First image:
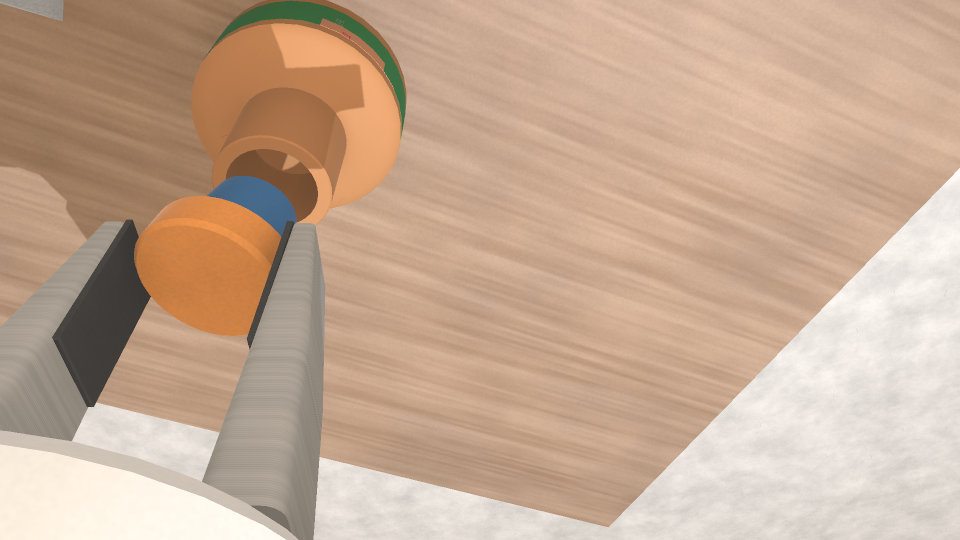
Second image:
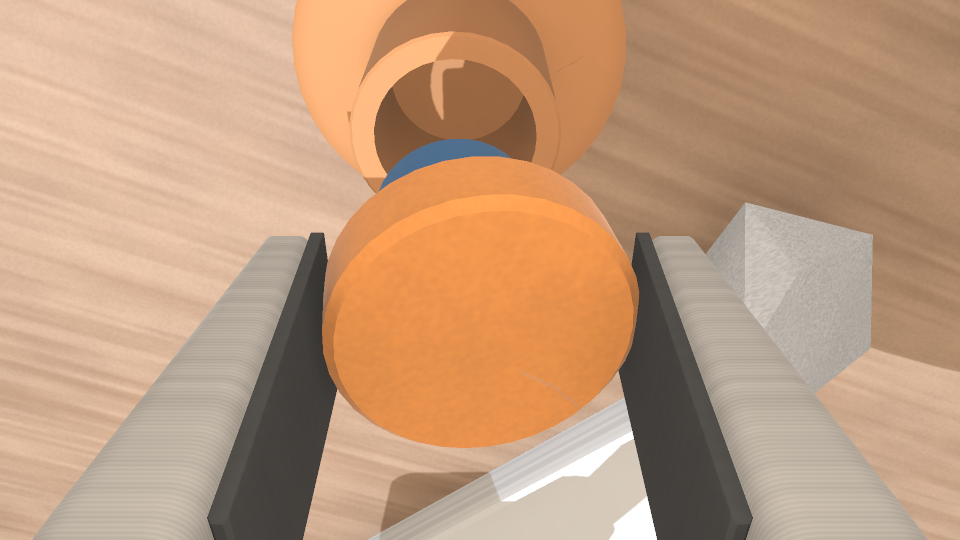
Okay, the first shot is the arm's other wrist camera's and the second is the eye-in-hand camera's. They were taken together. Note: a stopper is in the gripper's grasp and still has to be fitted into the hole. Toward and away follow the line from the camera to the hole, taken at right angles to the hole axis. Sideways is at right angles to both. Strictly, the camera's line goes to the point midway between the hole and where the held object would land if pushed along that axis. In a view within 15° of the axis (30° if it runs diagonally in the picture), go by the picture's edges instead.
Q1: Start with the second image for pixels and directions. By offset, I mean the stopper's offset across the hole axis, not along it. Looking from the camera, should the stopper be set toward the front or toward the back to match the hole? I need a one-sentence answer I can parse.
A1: It should be set toward the front.
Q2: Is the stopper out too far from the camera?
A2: Yes
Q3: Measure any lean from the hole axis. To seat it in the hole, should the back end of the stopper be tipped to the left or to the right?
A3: left
